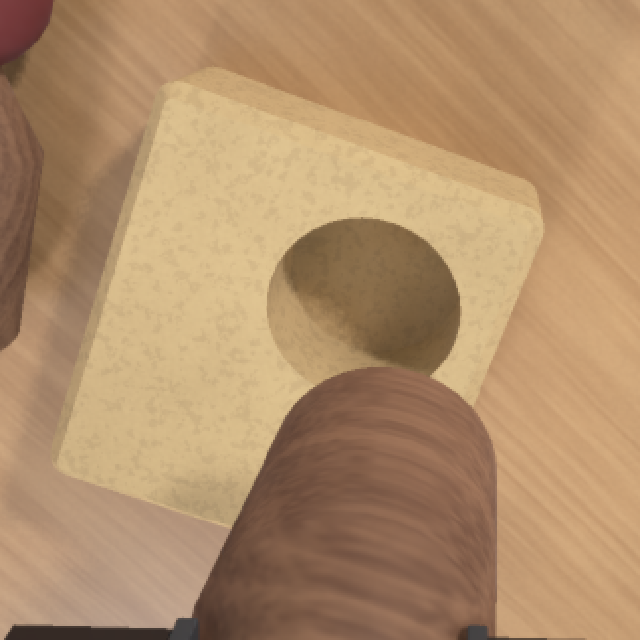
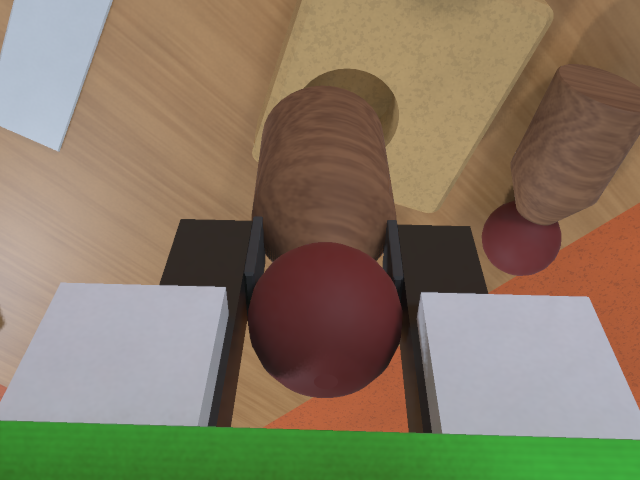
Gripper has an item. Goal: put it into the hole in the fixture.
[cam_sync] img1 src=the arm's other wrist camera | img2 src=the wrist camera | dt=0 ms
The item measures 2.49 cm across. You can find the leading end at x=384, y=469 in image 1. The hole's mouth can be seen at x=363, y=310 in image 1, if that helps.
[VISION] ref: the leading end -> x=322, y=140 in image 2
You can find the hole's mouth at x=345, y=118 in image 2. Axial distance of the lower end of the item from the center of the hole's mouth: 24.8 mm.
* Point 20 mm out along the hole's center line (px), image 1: x=340, y=377
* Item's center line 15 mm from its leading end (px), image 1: x=365, y=555
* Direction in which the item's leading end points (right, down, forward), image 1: [0.03, -0.21, 0.98]
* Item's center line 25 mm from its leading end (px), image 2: x=323, y=215
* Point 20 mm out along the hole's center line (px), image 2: x=347, y=163
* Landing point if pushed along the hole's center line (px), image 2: x=323, y=86
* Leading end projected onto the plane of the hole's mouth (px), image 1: x=404, y=369
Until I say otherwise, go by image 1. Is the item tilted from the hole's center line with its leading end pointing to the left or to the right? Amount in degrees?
1° right
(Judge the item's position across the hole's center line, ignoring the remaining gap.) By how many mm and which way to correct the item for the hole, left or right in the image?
7.5 mm left
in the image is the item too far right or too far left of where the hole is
too far right
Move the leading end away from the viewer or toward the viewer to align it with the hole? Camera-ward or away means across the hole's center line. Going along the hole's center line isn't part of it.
Toward
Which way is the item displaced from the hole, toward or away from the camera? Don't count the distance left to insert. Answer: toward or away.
away
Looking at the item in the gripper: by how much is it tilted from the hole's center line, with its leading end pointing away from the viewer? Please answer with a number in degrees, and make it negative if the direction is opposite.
0
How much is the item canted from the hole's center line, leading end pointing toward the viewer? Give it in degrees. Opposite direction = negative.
0
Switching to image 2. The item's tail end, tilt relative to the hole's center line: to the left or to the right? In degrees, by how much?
1° right
